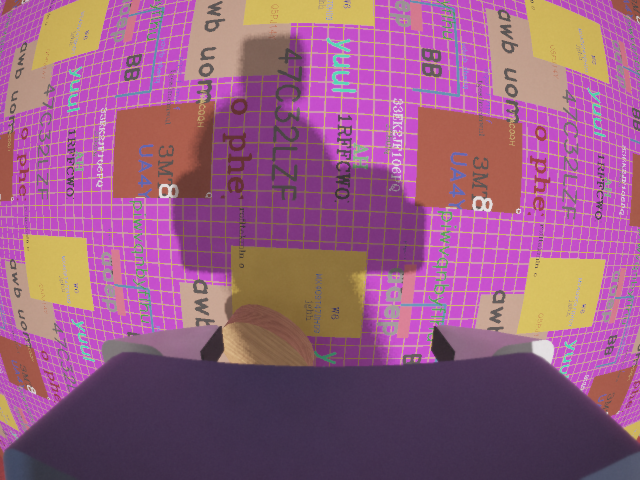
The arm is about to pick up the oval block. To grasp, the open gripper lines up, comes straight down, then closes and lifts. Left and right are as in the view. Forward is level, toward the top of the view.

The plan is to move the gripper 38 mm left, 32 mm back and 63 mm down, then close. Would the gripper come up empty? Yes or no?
No

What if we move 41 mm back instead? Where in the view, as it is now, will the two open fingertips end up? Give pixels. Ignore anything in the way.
[232, 408] and [421, 408]

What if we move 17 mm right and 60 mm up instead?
[220, 425] and [528, 409]

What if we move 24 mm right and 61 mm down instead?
[288, 298] and [439, 295]

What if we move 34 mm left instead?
[159, 333] and [358, 341]

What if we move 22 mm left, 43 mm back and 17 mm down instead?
[203, 388] and [374, 394]

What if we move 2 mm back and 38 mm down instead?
[243, 313] and [412, 313]

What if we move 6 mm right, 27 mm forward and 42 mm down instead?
[252, 262] and [424, 261]
